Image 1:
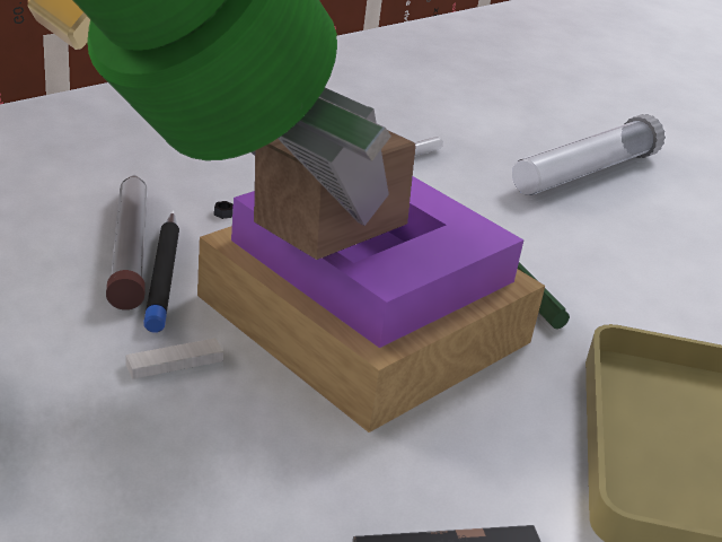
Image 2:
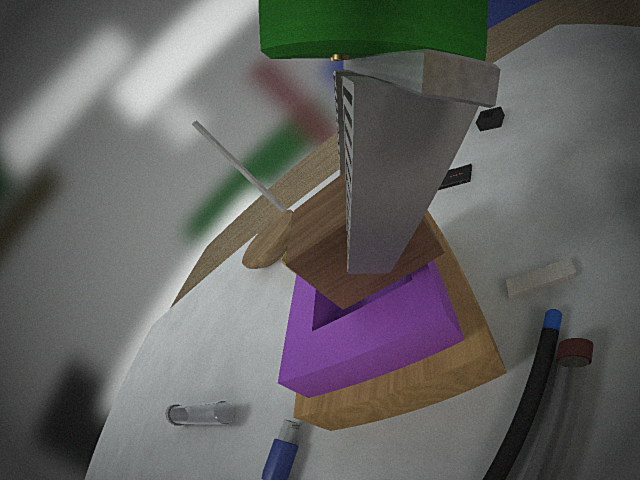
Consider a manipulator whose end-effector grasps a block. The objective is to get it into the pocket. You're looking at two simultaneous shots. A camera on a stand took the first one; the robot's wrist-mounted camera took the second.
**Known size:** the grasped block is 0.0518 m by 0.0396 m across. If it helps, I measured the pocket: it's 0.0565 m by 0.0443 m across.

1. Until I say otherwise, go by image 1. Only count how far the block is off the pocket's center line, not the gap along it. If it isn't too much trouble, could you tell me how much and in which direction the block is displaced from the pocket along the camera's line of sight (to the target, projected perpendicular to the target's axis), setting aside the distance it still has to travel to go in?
13.3 mm toward the camera
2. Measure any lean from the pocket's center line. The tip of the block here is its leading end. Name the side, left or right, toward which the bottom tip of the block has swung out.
right
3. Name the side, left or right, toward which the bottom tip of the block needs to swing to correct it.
left
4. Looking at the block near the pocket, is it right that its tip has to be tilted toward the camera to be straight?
No
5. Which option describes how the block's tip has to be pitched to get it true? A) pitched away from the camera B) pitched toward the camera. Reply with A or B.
A
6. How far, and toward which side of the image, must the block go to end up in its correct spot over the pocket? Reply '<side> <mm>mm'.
right 14.6mm
